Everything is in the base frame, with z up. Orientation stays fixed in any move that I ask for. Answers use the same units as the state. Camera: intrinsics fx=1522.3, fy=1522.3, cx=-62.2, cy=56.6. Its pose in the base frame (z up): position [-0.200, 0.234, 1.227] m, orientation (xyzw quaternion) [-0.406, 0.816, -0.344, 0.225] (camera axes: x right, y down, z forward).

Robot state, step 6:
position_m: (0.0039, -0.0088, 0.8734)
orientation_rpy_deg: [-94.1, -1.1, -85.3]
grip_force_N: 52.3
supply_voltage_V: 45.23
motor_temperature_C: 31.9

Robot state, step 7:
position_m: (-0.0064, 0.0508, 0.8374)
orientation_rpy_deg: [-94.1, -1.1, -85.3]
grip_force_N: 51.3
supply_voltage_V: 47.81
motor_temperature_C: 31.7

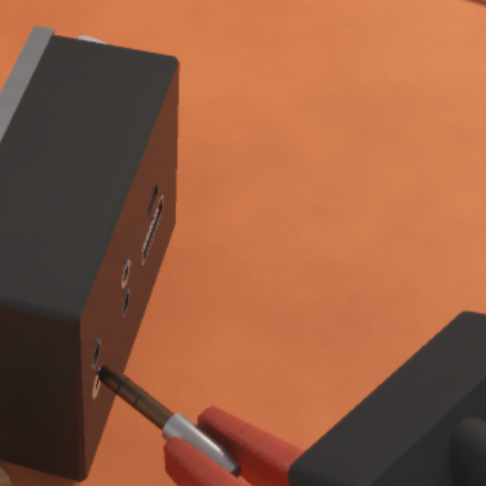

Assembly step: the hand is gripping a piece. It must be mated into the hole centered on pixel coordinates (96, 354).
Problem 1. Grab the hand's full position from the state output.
(-0.0064, 0.0508, 0.8374)

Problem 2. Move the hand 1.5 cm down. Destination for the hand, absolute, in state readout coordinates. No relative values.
(-0.0064, 0.0508, 0.8224)

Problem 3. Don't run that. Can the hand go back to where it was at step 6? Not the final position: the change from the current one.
(0.0103, -0.0596, 0.0360)
